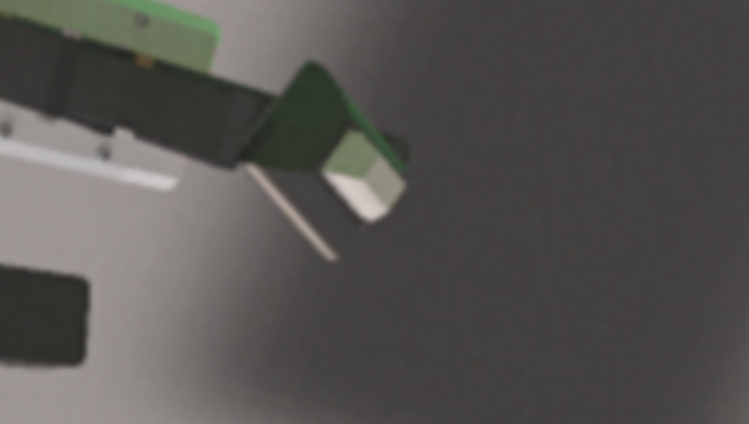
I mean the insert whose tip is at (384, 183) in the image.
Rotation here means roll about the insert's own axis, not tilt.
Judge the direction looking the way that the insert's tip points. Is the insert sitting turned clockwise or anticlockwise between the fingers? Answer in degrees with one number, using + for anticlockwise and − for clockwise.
25.9
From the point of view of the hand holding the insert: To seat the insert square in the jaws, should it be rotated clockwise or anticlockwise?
Clockwise
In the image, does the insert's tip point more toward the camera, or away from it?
Toward
